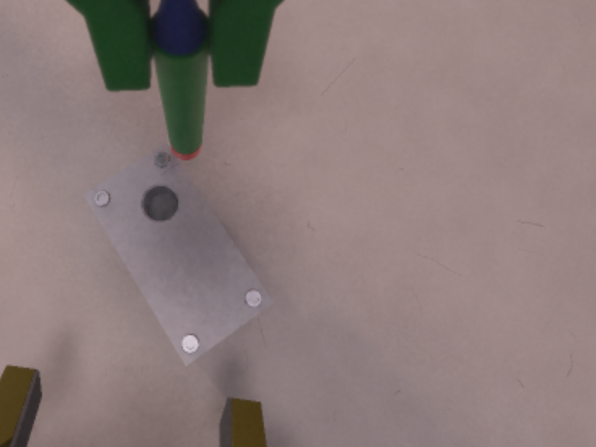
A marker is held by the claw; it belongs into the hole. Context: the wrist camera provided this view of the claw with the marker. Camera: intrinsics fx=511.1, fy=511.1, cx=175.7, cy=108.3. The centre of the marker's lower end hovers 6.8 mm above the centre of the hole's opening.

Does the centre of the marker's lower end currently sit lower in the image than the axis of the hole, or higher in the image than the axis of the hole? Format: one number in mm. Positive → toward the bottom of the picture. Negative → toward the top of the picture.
-21.6

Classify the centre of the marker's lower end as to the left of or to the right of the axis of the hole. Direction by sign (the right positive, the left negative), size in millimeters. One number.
10.1

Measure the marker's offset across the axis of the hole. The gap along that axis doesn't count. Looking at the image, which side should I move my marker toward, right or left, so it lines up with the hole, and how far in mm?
Left, 10.1 mm

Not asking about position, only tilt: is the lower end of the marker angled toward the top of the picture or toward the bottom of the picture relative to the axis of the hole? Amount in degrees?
up, 1°

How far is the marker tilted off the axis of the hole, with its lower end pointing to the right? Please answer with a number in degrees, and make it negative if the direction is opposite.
1

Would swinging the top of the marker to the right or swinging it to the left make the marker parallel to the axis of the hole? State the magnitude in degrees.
right, 1°

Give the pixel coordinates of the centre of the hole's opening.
[160, 203]

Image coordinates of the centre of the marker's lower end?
[186, 145]

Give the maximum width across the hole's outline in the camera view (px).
36 px

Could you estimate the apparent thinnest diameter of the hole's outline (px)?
35 px

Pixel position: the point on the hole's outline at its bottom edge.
[160, 221]

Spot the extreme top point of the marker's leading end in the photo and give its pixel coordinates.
[186, 132]

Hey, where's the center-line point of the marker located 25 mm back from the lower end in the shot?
[185, 130]

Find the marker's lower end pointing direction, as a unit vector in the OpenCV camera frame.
[0.03, 0.28, 0.96]

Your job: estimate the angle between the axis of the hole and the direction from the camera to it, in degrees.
7°

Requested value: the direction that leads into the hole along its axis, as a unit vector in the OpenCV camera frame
[0.01, 0.30, 0.96]

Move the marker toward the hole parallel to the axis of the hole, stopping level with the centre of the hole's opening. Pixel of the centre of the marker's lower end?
[186, 149]

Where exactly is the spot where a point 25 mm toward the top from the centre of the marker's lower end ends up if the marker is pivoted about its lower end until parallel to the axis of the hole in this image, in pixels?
[186, 128]

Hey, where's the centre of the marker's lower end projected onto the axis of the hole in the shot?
[159, 201]
